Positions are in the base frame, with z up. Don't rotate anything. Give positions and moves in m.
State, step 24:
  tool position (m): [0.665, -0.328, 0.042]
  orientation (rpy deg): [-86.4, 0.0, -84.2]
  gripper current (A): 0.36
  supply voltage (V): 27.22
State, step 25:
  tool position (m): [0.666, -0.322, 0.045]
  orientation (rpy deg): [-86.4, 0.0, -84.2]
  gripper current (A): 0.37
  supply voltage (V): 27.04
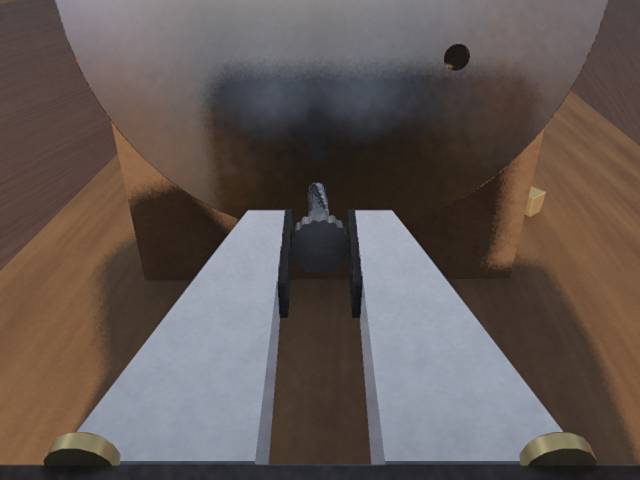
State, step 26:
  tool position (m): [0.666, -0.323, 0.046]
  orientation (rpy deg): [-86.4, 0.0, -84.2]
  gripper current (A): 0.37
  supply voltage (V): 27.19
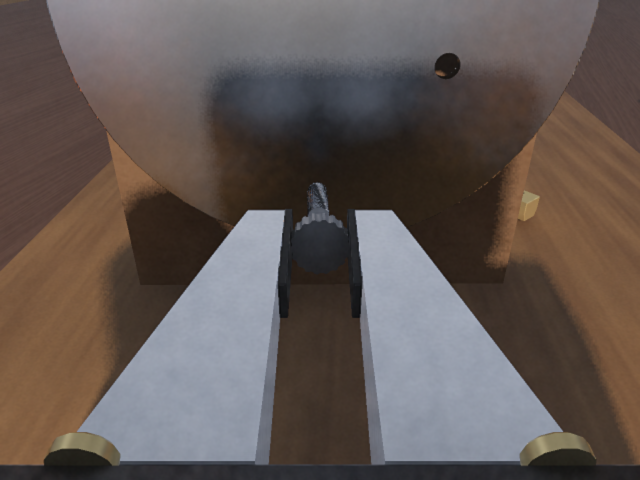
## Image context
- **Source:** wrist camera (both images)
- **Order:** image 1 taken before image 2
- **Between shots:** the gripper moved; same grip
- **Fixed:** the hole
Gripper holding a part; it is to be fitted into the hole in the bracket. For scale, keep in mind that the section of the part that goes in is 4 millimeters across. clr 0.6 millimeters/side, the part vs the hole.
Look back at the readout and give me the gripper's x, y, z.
[0.666, -0.323, 0.046]
